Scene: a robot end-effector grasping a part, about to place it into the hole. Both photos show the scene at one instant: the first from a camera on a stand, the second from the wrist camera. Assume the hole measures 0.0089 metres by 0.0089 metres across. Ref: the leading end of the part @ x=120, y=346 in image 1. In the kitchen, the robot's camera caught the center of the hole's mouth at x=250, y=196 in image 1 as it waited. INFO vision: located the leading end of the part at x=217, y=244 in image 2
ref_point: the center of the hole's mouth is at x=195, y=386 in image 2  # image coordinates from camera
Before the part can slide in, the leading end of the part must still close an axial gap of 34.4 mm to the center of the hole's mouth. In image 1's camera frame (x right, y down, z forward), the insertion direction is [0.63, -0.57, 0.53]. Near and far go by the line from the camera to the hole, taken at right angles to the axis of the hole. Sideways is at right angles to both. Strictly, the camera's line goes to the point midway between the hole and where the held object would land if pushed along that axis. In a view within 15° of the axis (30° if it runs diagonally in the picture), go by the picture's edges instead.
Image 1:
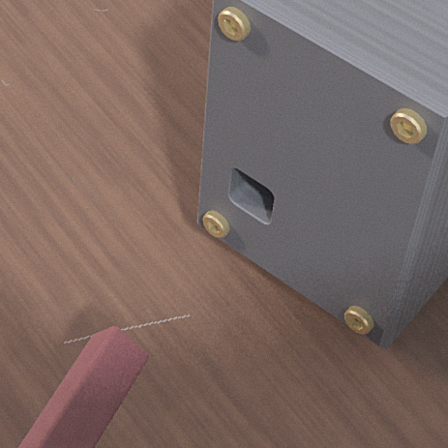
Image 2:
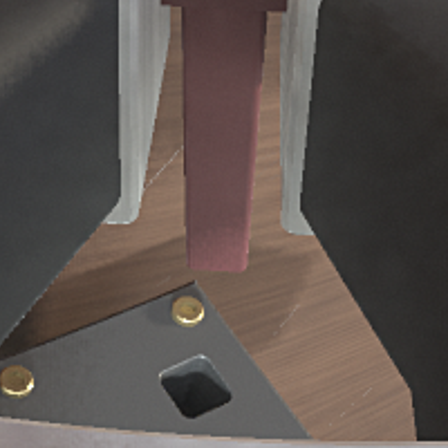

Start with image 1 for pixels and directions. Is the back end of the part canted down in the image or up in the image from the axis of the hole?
down
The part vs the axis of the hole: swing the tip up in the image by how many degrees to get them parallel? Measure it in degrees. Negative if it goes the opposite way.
-11.7
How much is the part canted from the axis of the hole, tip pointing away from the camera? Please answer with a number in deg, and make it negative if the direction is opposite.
6.3
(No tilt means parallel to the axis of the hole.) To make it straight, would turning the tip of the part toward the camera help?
Yes
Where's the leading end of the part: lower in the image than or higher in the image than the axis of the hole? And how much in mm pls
lower, 3 mm
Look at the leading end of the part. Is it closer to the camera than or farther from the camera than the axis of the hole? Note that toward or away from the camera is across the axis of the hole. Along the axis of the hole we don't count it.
farther
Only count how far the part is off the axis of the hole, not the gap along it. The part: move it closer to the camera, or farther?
Closer
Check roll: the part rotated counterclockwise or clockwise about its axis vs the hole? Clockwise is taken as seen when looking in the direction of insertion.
clockwise
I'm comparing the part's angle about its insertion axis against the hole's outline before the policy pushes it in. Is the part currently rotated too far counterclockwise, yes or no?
No.
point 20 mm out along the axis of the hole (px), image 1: x=174, y=269
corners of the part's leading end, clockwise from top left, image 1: x=89, y=336, x=115, y=324, x=151, y=357, x=125, y=367
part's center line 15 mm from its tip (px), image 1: x=72, y=422
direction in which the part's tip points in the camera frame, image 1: [0.43, -0.65, 0.62]
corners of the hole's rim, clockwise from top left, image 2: x=156, y=375, x=204, y=353, x=235, y=397, x=187, y=420
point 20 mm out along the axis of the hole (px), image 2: x=221, y=321
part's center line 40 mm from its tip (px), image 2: x=223, y=55
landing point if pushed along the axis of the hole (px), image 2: x=174, y=369
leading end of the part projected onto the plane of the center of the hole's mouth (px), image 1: x=254, y=215
